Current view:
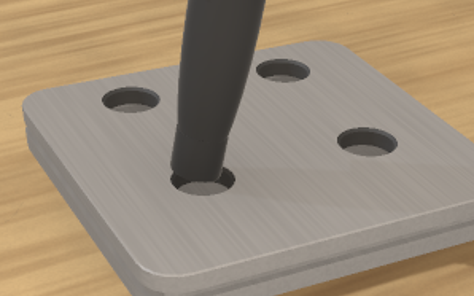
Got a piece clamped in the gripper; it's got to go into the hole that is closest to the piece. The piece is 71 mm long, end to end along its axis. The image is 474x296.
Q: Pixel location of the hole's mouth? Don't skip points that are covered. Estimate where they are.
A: (202, 178)
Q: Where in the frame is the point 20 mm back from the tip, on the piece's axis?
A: (210, 90)
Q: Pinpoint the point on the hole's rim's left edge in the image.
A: (173, 179)
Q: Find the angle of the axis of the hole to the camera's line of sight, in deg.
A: 61.0 degrees
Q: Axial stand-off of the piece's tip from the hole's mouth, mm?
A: 1 mm
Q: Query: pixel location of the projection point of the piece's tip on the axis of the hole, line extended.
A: (202, 173)
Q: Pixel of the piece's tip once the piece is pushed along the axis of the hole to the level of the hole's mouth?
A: (195, 176)
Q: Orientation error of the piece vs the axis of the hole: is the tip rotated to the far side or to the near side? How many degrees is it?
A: Near side, 5.5 degrees
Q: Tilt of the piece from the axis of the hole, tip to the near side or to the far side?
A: Near side
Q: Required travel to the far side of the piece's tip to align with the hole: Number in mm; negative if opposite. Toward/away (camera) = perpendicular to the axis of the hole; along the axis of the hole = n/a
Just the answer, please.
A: -1
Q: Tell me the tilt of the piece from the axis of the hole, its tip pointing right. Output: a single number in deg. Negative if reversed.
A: -11.4
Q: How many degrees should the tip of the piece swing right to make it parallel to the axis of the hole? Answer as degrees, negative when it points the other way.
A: 11.4
